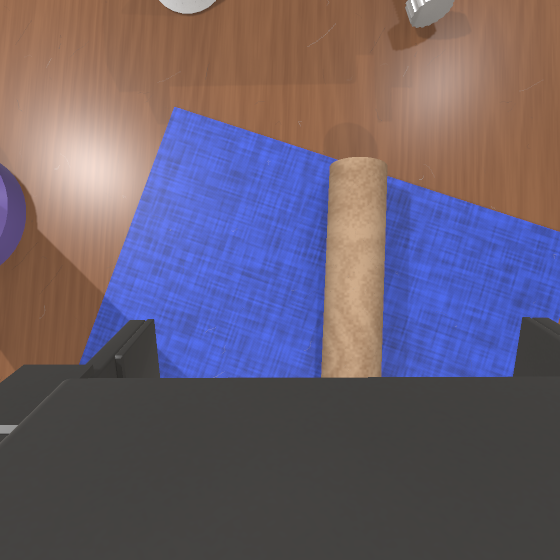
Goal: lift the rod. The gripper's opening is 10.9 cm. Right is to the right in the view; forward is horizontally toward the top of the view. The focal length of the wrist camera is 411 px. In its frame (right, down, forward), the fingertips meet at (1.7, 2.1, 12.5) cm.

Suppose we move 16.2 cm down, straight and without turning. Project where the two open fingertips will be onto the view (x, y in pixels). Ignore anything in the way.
(230, 327) and (386, 326)

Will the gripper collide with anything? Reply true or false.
true

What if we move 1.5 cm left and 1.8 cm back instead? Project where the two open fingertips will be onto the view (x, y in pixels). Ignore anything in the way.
(108, 409) and (469, 408)

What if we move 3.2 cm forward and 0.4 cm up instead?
(156, 244) and (519, 241)

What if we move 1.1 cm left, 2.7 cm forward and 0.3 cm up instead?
(120, 262) and (480, 259)

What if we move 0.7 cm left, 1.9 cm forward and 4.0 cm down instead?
(172, 294) and (441, 292)

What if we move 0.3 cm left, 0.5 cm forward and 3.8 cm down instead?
(180, 329) and (455, 327)

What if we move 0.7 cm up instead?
(149, 352) and (530, 350)

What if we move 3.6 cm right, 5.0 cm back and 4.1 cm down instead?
(277, 468) and (556, 468)

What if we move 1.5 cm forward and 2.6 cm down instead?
(180, 303) and (476, 301)
